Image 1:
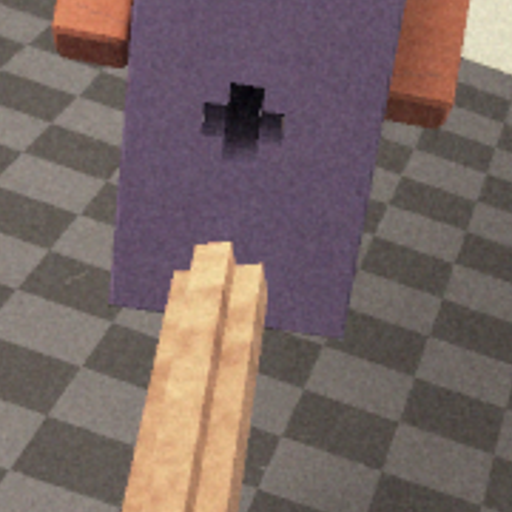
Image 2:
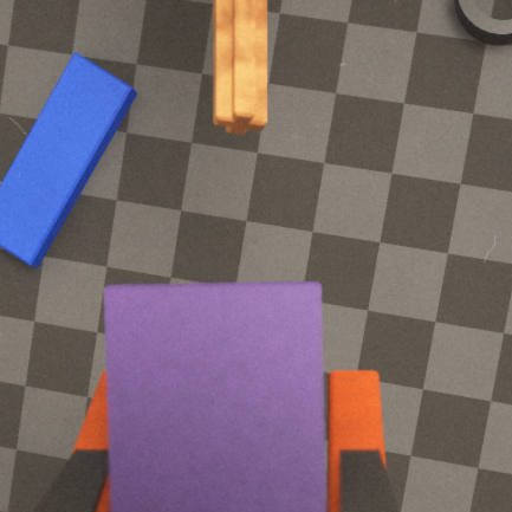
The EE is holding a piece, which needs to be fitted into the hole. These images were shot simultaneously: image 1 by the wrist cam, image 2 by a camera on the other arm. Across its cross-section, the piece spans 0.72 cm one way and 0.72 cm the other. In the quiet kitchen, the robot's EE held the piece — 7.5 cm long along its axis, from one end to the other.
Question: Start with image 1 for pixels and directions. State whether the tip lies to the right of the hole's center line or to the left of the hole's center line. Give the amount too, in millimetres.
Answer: left, 0.1 mm

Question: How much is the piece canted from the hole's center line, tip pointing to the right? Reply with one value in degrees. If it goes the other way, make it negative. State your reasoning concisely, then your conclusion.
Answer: Tip at (221, 281)
20 mm back along its center line: (196, 420)
If it were straight, that would be at (204, 415)
The difference has a component of 7.0 px to the left
At about 13.88 px/mm, that's 7.0 / 13.88 = 0.5 mm
Its tail end leans asin(0.5 / 20) = 1° that way, so its tip points to the right
Answer: 1

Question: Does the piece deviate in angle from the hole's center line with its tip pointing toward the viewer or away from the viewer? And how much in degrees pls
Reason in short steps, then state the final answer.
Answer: If it were straight, the piece would be seen about 28° from end-on
It's seen about 30° from end-on
Its tail end leans 30 - 28 = 2° away from the viewer, so its tip points toward the viewer
Answer: toward, 2°

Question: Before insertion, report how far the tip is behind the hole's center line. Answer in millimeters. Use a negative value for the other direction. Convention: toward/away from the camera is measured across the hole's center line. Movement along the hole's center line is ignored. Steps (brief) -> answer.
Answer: Image 1: tip at (221, 281), hole at (243, 124)
Image 2: tip at (240, 125), hole at (242, 309)
Let g be the gap along the axis, d the offset away from image 1's camera, and s the offset to the right in image 1
s ≈ -0.1 mm
In image 1 it looks 12.2 mm out along the axis: 0.4 g + 0.92 d = 12.2
In image 2 it looks 25.9 mm out along the axis: 0.99 g - 0.12 d - 0.01 s = 25.9
Solving: g = 26.4 mm, d = 1.8 mm
Answer: 1.8

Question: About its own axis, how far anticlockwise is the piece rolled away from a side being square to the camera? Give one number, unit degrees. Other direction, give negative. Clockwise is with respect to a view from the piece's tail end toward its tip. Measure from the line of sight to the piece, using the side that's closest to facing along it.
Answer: 19

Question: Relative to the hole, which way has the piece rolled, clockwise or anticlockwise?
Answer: anticlockwise

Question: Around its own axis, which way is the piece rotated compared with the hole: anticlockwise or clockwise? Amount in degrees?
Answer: anticlockwise, 16°
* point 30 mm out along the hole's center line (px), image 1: (222, 283)
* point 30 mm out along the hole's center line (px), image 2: (237, 94)
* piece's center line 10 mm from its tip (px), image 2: (240, 55)
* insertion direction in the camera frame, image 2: [0.02, 1.00, 0.03]
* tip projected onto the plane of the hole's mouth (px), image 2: (244, 310)
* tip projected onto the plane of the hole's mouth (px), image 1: (239, 143)
